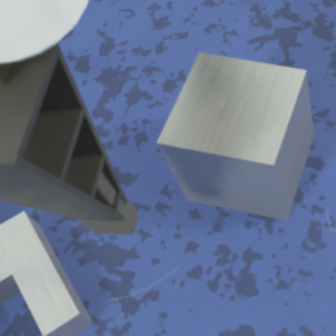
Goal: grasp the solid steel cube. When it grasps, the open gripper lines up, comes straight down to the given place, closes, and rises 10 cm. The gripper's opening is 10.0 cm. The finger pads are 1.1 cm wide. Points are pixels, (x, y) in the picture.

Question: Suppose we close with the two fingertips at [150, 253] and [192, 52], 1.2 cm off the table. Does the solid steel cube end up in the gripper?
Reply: No.
